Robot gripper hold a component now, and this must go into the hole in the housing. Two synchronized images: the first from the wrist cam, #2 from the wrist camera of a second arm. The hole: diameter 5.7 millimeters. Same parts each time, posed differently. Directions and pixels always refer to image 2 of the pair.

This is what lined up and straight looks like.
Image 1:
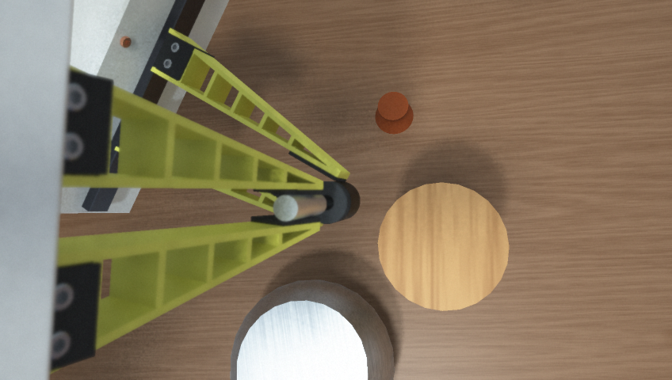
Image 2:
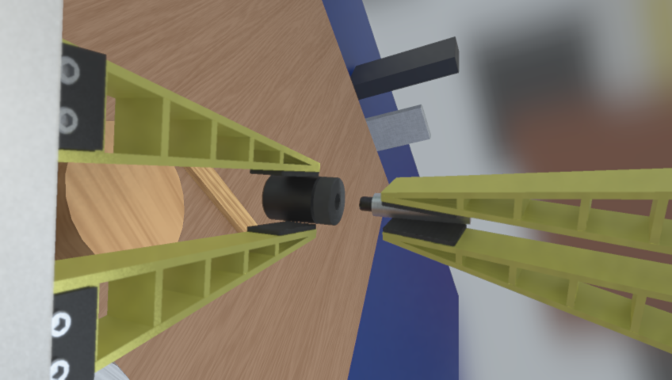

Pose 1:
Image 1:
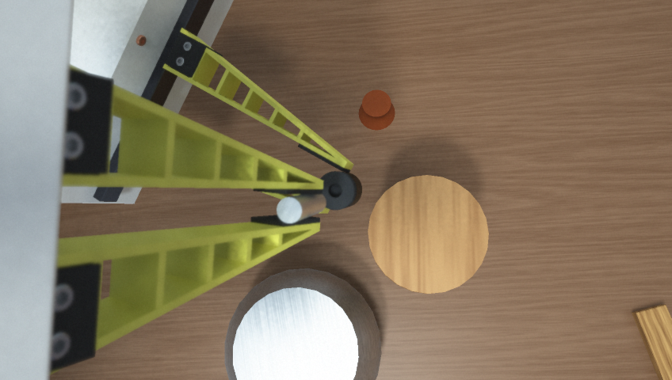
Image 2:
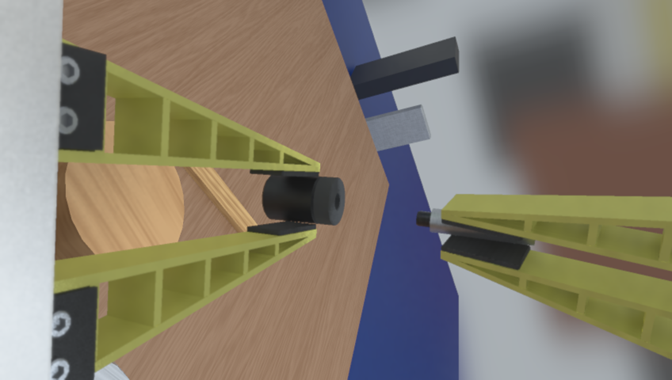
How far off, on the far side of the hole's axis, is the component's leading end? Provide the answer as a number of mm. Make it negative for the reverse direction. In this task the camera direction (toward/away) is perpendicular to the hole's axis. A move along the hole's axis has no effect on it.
+1

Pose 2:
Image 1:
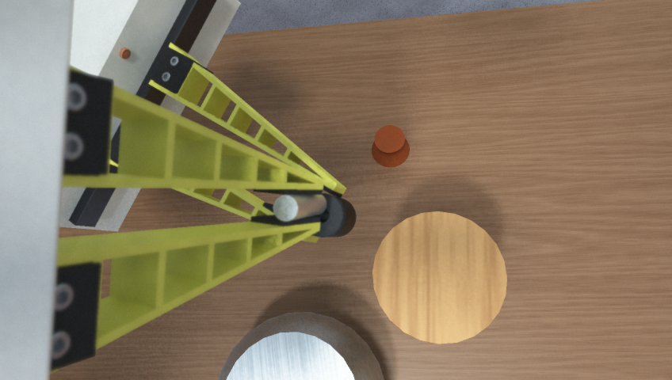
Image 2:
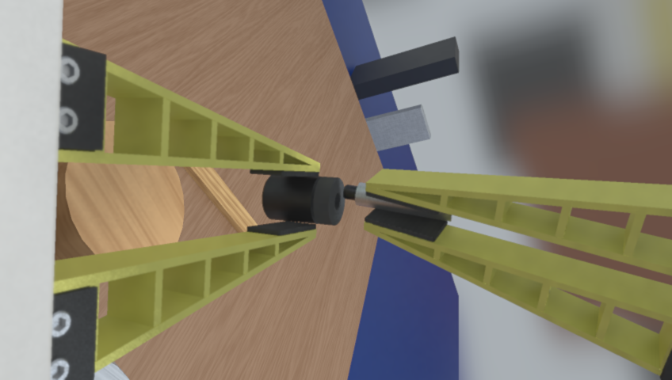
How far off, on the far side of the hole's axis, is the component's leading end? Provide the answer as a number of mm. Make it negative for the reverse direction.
-2

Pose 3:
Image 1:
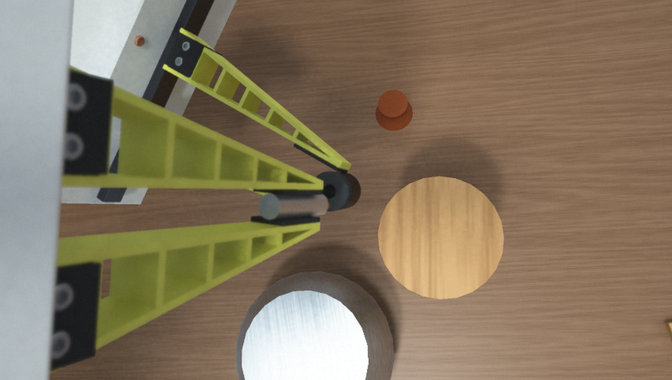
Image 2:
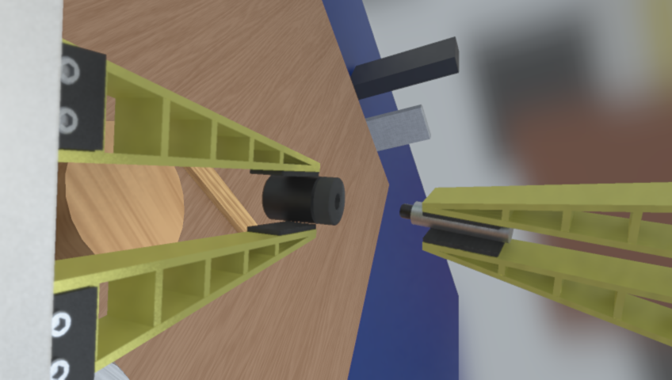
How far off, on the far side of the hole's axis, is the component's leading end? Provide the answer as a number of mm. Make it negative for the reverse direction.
+6

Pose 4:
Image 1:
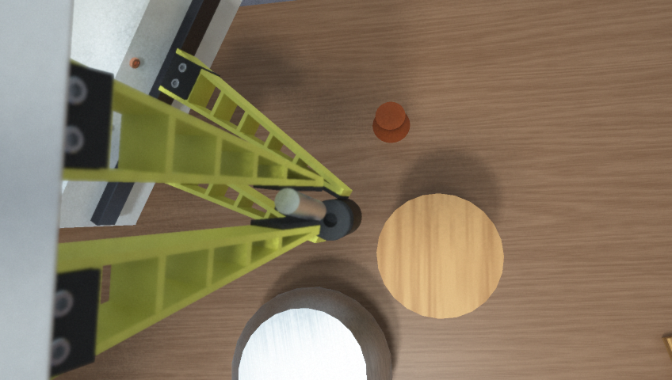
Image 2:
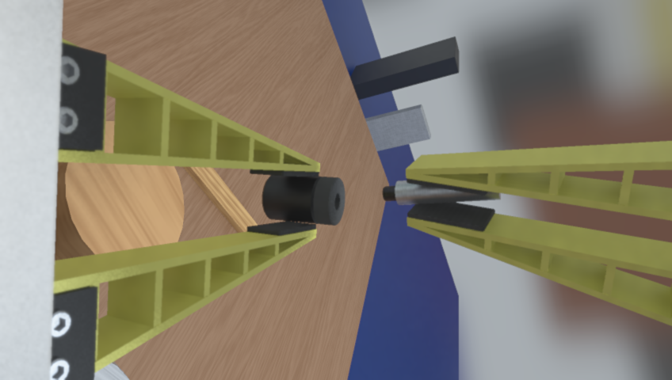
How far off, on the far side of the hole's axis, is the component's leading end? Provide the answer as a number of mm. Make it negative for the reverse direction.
-2
